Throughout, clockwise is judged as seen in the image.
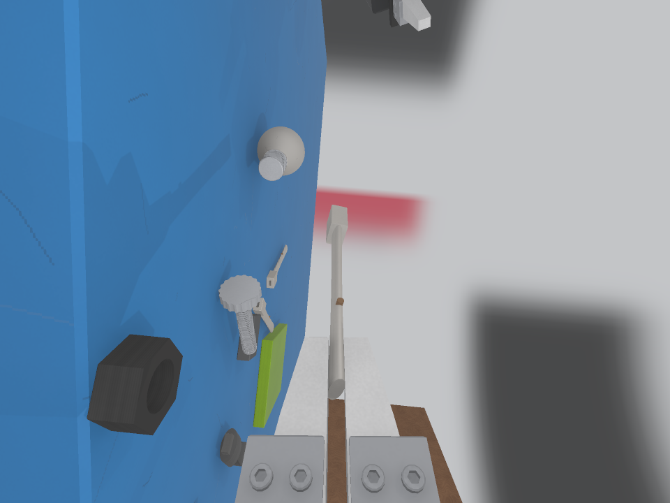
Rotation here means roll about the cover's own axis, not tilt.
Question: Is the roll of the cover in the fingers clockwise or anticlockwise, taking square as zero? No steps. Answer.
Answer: clockwise

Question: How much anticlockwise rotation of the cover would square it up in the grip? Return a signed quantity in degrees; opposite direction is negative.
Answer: 13.9
